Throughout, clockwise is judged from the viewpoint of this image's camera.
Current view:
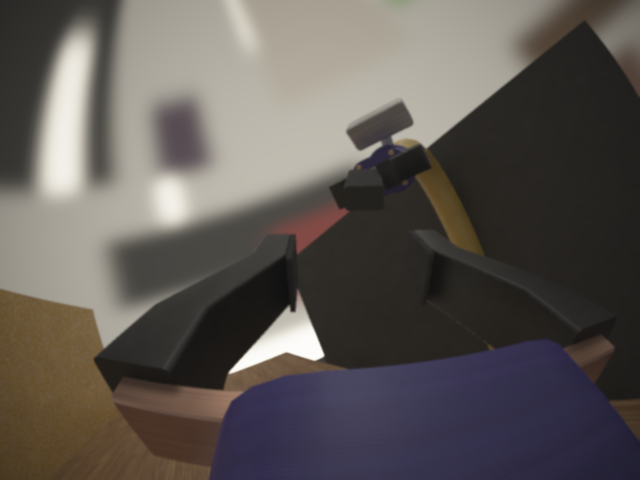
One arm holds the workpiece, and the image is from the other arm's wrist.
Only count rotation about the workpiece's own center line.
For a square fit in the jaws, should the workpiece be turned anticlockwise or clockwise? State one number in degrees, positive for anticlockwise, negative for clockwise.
25
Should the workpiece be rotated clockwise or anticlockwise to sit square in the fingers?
Anticlockwise
